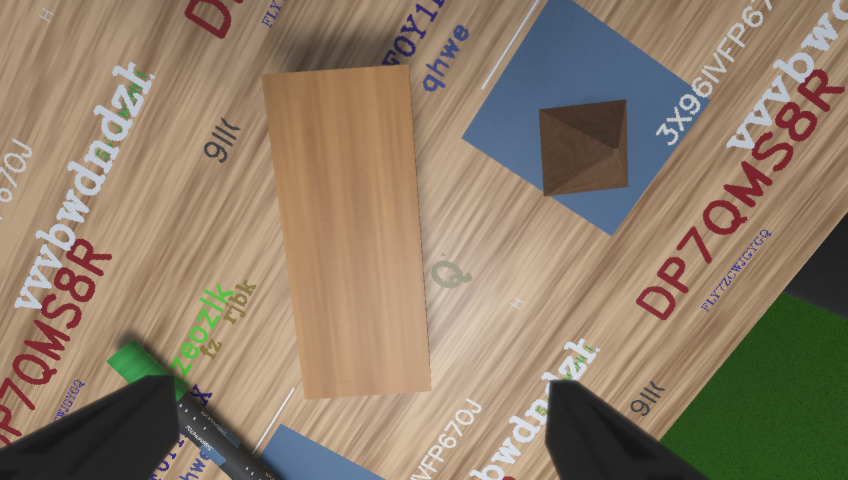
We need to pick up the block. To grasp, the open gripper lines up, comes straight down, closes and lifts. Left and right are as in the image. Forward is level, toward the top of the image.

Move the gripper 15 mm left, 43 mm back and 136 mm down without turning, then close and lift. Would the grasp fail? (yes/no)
no
